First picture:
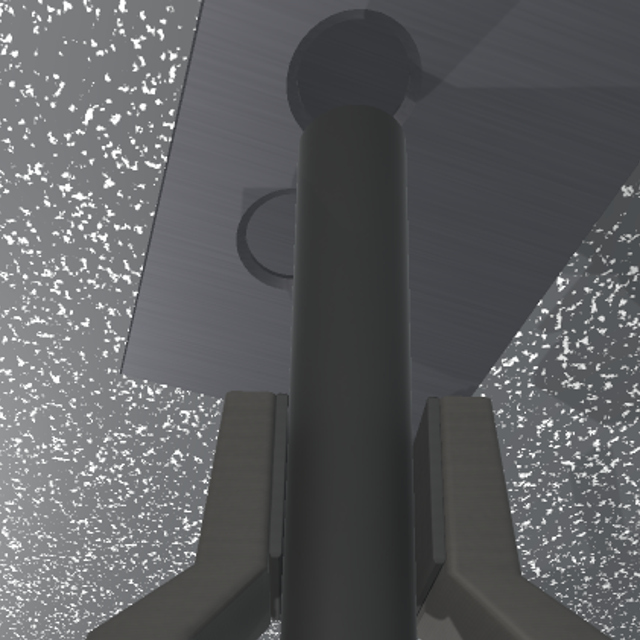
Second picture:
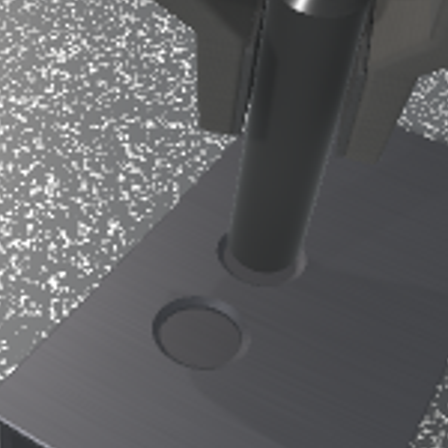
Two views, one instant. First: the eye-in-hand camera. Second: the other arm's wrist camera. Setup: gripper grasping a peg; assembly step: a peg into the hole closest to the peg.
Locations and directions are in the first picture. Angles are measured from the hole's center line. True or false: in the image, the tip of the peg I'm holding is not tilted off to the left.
True

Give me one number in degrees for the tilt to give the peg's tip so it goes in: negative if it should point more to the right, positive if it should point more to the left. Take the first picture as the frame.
+2°

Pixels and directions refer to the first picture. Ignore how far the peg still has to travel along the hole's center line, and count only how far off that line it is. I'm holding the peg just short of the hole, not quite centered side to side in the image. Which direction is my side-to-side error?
Leftward.

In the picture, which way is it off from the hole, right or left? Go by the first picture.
left

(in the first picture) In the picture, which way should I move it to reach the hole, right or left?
right

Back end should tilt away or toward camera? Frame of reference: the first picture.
toward

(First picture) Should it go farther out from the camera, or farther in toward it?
Farther in toward the camera, 4.7 mm.

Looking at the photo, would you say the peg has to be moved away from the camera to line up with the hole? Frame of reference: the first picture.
No
